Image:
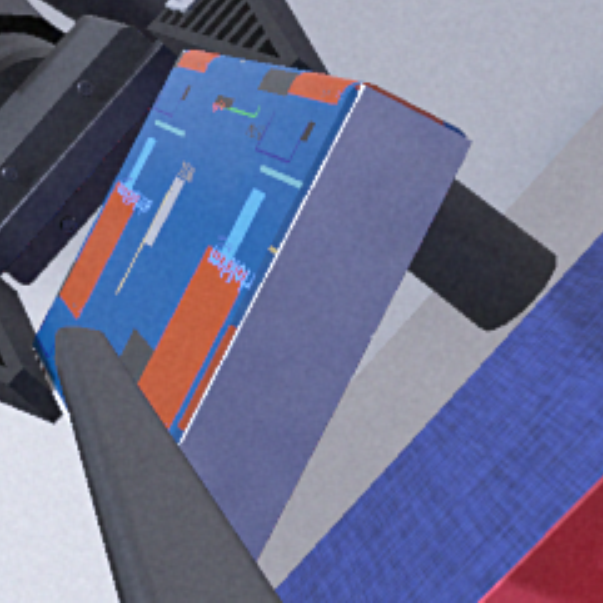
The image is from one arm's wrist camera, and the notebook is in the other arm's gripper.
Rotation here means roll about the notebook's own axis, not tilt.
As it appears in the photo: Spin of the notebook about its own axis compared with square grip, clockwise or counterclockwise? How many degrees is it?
Counterclockwise, 14.0 deg
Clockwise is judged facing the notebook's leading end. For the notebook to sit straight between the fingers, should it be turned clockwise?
Yes
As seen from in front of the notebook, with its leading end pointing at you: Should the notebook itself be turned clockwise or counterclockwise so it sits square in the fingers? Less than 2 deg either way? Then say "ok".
Clockwise
